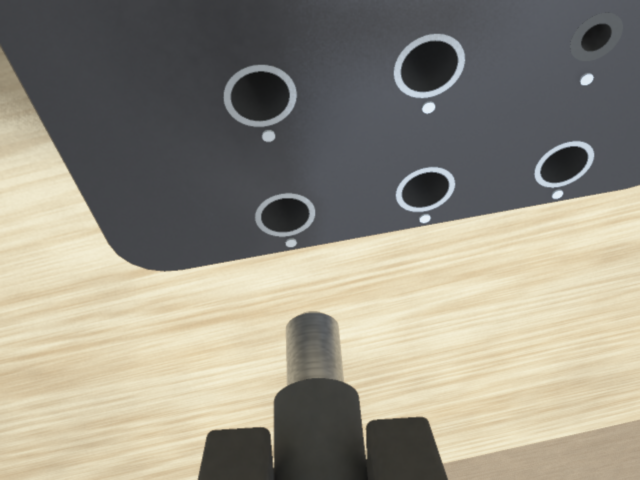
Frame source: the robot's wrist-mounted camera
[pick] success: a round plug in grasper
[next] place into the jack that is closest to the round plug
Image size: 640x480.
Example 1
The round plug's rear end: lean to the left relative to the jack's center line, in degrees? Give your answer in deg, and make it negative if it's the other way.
5
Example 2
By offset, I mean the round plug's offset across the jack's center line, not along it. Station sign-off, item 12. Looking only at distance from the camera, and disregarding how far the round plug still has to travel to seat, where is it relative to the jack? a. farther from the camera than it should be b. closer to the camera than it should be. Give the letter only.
a
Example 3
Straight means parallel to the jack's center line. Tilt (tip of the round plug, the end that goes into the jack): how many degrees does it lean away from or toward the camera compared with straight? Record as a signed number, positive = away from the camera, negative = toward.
2°
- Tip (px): (311,322)
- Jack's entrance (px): (285,215)
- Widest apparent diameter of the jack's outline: 49 px
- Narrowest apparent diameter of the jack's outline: 34 px
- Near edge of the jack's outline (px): (282,198)
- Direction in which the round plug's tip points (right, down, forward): [-0.06, -0.72, 0.70]
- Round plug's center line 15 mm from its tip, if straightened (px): (326,408)
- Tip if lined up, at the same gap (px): (301,315)
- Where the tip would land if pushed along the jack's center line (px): (295,223)
